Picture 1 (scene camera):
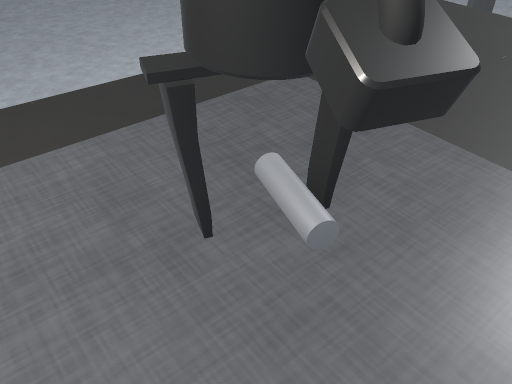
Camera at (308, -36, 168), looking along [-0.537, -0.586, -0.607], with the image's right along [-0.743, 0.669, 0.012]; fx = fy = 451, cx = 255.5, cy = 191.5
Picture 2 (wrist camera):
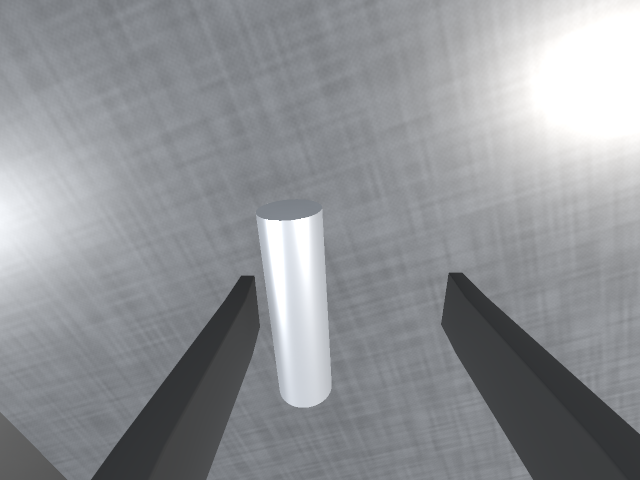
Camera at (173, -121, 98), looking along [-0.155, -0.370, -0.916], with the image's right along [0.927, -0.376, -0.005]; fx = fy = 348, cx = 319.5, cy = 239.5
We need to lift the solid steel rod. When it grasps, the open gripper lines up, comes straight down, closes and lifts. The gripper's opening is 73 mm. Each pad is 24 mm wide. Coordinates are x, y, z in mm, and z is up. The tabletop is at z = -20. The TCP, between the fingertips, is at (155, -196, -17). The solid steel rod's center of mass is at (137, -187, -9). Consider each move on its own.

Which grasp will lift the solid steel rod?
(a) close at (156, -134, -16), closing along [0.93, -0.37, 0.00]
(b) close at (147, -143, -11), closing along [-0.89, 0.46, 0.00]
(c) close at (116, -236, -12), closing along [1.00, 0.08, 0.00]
(b)

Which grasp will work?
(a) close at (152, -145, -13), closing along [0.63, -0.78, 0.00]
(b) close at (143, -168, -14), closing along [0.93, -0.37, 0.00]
(b)

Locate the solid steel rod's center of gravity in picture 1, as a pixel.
(293, 197)
